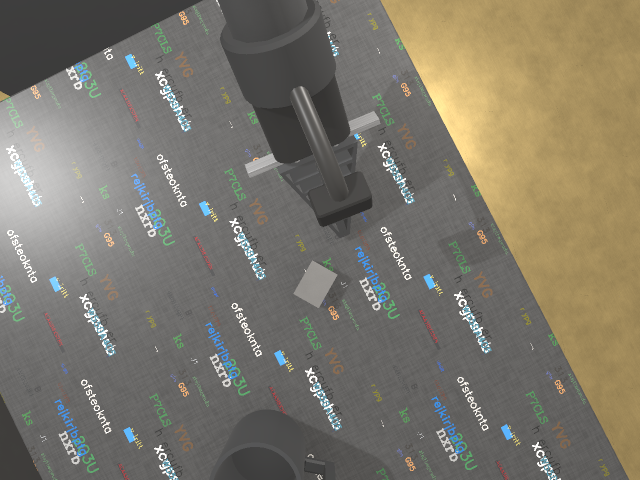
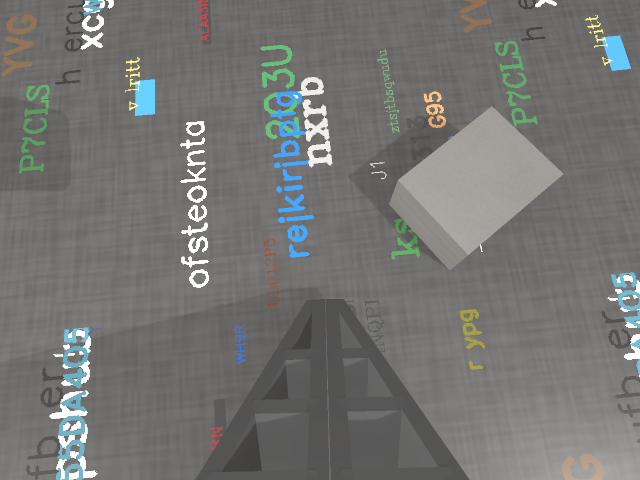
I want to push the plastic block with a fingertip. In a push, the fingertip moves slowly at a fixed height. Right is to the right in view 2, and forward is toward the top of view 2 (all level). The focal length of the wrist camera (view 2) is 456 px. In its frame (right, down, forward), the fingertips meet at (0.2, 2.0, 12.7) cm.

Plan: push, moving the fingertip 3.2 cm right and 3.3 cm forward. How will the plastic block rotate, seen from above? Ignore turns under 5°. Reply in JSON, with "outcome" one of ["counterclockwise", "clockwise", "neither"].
{"outcome": "clockwise"}
